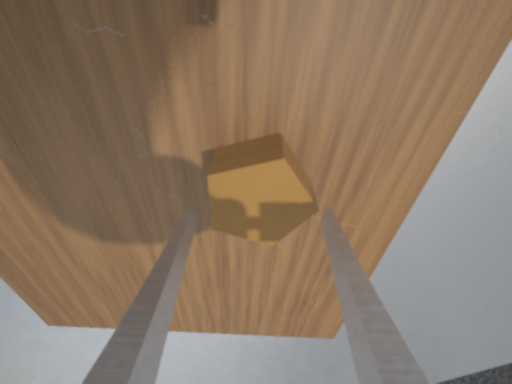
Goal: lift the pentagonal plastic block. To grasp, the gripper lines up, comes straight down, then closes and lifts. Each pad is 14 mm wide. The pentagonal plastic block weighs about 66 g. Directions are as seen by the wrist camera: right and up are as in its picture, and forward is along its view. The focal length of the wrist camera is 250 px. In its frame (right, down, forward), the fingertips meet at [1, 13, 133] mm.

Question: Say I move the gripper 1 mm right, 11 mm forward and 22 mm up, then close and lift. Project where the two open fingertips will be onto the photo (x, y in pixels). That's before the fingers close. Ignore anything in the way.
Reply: [200, 175] and [318, 175]

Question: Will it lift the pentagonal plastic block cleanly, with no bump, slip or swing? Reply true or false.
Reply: true

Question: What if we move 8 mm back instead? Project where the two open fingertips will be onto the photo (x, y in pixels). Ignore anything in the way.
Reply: [191, 217] and [327, 217]

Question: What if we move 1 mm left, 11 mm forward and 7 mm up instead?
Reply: [198, 201] and [316, 201]

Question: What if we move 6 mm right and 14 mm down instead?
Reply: [206, 241] and [335, 242]

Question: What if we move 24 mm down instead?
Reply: [194, 261] and [322, 262]

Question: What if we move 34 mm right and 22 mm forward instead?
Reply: [258, 212] and [368, 212]
